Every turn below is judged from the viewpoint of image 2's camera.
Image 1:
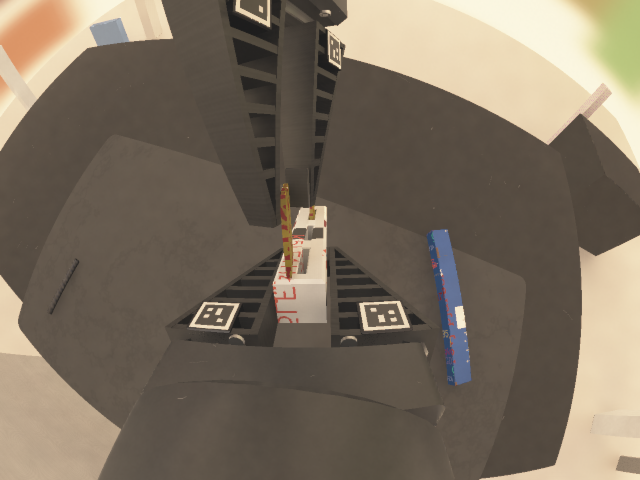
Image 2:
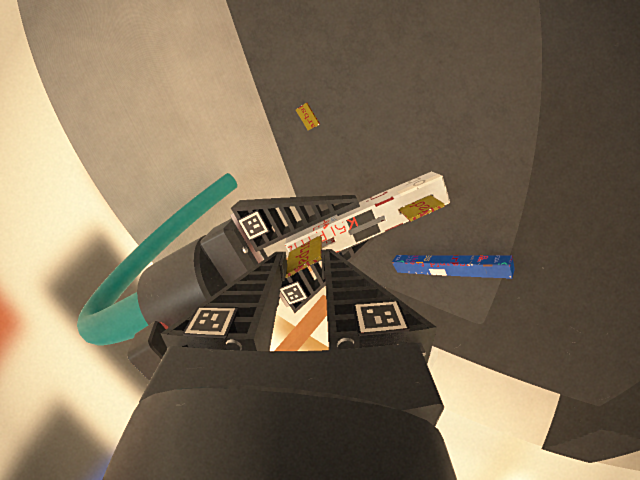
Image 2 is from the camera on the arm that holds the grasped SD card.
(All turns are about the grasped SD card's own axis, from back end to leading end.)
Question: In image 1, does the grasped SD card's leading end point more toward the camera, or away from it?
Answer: away
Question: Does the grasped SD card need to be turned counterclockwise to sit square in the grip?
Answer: no
